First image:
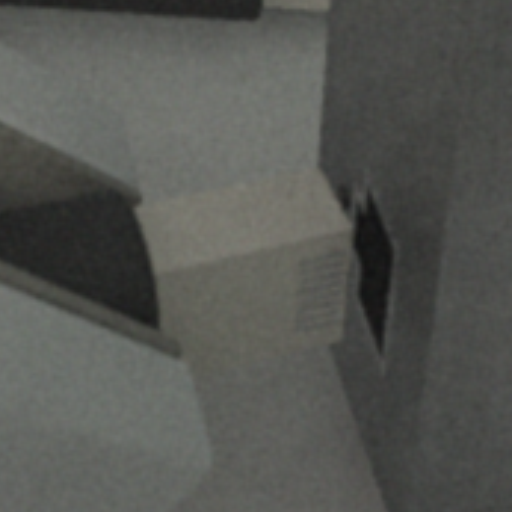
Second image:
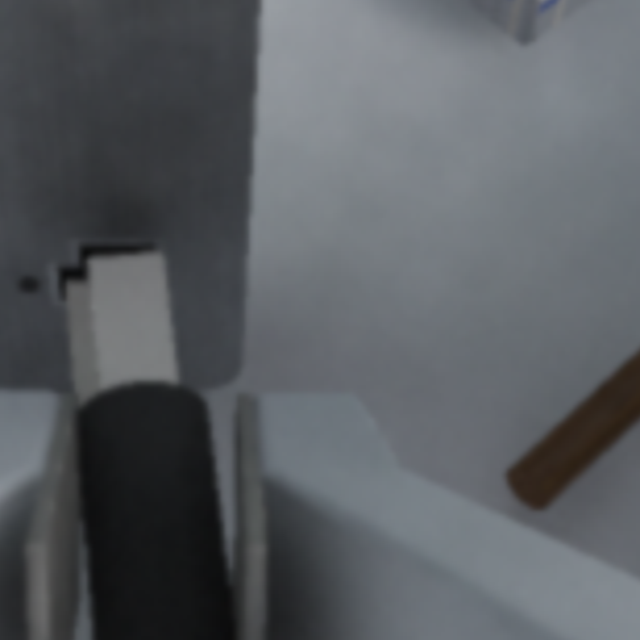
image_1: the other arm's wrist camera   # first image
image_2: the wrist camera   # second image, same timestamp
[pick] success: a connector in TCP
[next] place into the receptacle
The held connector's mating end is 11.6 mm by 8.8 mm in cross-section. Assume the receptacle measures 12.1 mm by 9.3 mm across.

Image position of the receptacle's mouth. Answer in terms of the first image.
(375, 273)
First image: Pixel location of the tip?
(332, 253)
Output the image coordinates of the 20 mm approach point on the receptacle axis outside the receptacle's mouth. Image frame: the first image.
(114, 313)
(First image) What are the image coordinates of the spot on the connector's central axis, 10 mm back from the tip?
(203, 283)
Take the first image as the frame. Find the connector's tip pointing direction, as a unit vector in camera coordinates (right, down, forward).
[0.94, -0.17, 0.29]
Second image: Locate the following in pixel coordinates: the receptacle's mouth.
(119, 283)
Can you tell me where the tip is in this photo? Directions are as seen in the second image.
(127, 293)
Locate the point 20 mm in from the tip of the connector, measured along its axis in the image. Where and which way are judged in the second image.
(147, 483)
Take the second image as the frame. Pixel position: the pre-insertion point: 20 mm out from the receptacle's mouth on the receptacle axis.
(113, 468)
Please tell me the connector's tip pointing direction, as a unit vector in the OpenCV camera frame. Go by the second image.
[-0.09, -0.89, 0.45]
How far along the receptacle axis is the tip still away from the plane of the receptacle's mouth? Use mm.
3.9 mm
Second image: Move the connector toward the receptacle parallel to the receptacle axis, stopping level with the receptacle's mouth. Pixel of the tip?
(128, 258)
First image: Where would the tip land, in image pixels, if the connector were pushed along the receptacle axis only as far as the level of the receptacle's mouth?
(382, 246)
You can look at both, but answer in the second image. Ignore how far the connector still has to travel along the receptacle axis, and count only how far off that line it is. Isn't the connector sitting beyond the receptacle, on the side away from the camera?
No
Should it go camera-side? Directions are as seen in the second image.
No.
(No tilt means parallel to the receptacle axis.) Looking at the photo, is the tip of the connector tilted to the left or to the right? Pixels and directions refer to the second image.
To the left.
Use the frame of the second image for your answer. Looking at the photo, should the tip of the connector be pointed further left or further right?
It should be pointed further right.
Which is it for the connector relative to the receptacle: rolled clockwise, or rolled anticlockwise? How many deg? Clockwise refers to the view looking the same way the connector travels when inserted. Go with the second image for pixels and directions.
0.0 degrees
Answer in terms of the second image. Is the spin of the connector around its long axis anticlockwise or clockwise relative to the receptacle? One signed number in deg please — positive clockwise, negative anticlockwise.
0.0
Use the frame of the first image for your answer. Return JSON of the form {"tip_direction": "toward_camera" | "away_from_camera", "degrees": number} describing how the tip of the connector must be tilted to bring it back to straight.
{"tip_direction": "toward_camera", "degrees": 4.3}
